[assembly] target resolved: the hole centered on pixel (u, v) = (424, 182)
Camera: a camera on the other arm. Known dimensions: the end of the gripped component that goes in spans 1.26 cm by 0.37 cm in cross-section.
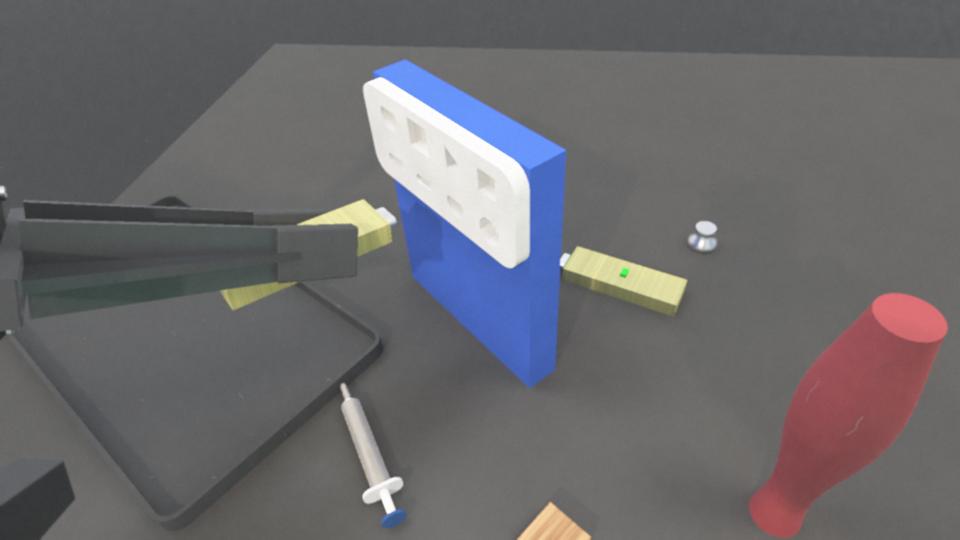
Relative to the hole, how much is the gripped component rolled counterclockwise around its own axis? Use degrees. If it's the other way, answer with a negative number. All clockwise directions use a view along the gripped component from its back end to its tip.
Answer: 0
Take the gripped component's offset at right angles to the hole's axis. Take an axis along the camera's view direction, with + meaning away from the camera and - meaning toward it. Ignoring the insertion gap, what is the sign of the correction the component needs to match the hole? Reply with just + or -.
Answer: +
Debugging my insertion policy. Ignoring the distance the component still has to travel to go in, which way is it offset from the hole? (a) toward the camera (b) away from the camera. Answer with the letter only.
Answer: a
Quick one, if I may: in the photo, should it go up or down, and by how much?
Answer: Up, 6.5 mm
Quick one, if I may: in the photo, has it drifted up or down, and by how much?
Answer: Down, 6.5 mm
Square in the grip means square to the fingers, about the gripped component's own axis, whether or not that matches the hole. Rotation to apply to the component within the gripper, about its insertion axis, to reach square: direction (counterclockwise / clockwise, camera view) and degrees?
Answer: counterclockwise, 19°
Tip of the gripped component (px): (389, 215)
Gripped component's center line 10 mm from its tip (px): (369, 223)
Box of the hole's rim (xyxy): [416, 174, 432, 190]
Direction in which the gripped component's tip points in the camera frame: [0.79, -0.39, 0.48]
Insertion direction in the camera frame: [0.78, -0.46, 0.41]
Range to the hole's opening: 28.5 cm
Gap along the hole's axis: 26.1 mm
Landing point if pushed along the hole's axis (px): (436, 191)
